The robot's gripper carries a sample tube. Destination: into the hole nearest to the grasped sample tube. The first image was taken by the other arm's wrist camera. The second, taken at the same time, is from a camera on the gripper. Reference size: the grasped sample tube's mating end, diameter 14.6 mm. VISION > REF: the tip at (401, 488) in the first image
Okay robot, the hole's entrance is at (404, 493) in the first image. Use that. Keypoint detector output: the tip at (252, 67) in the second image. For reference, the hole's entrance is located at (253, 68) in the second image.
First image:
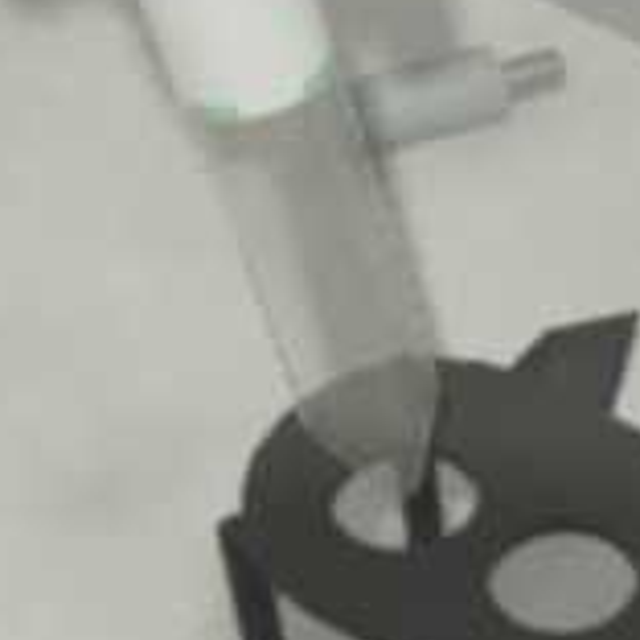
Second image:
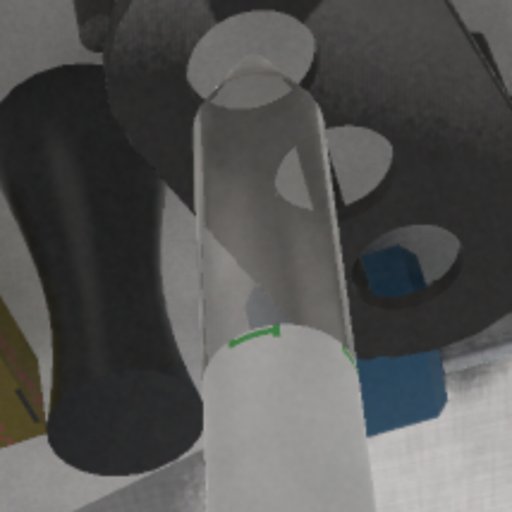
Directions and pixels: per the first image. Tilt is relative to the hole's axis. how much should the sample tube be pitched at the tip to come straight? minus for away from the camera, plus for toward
-4°

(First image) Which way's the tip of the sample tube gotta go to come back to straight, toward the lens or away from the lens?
Away

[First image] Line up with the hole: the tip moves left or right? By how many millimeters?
Right, 0.3 mm

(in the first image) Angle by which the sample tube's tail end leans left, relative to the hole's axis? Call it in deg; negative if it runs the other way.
+8

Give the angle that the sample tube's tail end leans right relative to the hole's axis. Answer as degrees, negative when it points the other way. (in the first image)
-8

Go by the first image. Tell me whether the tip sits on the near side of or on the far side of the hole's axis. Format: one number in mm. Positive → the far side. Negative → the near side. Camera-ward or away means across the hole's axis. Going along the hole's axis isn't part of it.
+0.4
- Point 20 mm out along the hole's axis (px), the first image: (386, 358)
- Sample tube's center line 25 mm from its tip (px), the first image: (339, 312)
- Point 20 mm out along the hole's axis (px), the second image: (284, 183)
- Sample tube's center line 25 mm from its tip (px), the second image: (263, 197)
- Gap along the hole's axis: 0.4 mm
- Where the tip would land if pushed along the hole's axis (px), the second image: (252, 65)
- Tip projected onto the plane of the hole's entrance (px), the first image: (401, 491)

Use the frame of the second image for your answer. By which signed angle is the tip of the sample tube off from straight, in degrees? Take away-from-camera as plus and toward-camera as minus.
+7°

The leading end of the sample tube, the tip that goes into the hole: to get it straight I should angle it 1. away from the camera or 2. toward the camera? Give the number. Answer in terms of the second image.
2
